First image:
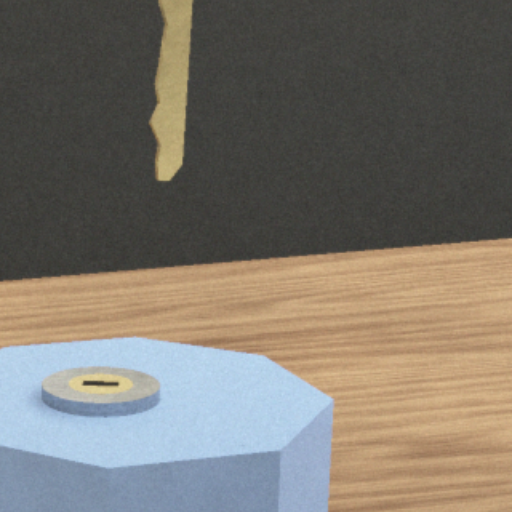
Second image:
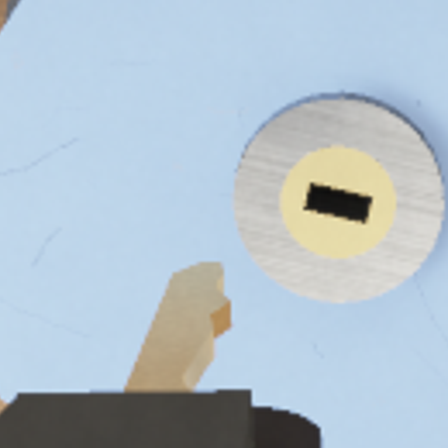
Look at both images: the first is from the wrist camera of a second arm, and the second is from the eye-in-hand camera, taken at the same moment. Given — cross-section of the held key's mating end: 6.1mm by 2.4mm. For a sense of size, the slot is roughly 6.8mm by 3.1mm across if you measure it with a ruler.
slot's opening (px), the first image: (100, 383)
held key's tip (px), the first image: (162, 179)
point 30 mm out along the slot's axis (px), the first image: (101, 225)
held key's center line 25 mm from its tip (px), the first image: (171, 34)
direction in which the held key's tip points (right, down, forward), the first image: [-0.03, 0.97, 0.22]
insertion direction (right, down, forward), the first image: [0.01, 0.97, 0.23]
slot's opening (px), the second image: (338, 203)
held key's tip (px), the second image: (212, 274)
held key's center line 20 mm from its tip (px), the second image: (182, 359)
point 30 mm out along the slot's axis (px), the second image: (330, 301)
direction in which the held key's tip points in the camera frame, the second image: [0.04, -0.43, 0.90]
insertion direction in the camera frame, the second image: [0.00, -0.43, 0.90]
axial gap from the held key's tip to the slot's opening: 38.9 mm
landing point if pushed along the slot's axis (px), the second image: (242, 150)
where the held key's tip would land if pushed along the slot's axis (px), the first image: (158, 391)
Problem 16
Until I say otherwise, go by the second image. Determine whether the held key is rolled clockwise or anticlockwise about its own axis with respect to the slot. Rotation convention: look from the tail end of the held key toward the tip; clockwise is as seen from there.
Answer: anticlockwise
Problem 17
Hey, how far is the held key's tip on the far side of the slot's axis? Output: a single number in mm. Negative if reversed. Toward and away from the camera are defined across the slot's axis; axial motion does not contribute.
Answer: -3.9
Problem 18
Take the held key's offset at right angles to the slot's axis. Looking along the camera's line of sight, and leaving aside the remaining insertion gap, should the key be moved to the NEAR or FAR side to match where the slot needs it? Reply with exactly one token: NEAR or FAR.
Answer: FAR
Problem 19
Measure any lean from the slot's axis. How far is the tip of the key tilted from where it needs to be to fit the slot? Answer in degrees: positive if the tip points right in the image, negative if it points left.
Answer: +2.3°
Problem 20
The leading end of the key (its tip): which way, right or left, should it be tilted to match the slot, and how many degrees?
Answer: Left, 2.3°
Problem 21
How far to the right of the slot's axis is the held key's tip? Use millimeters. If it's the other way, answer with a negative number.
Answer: -10.7
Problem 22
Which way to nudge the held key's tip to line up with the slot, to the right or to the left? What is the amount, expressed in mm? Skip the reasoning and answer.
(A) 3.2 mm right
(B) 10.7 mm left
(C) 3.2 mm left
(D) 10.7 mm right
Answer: D
